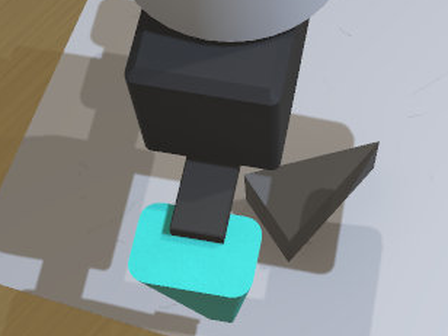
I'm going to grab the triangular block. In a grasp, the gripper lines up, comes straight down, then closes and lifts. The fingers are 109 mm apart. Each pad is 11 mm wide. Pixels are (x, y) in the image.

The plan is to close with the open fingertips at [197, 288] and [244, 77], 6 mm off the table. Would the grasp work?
No
